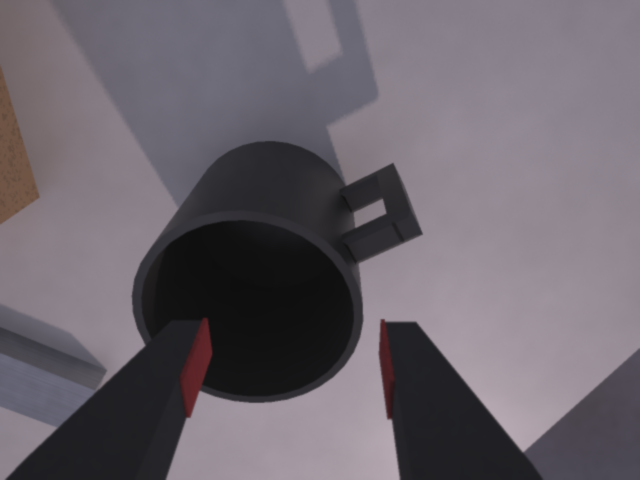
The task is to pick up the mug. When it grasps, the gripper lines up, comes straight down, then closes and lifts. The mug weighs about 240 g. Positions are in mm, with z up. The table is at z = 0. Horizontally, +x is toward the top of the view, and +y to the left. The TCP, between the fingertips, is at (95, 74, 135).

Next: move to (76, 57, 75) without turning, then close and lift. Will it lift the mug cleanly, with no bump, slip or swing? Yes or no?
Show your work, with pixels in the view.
Open fingertips: (291, 280) and (406, 280)
Their height above the table: 75 mm
Way in: clear.
The fingers overlap it by 14 mm from their tips.
Width at the pads: 5 mm
Once gripped, the pads press on it head-on.
Weight: about 240 g
Center of mass: (275, 247), 36 mm horizontally from the middle of where it's gripped
The pads can hold that.
Answer: Yes

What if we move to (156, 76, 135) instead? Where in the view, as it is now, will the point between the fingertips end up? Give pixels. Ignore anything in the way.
(278, 101)

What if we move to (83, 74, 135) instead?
(295, 371)

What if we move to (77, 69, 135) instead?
(313, 386)

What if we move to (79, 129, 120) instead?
(120, 343)

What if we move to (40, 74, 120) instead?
(301, 438)

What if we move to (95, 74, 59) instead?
(307, 219)
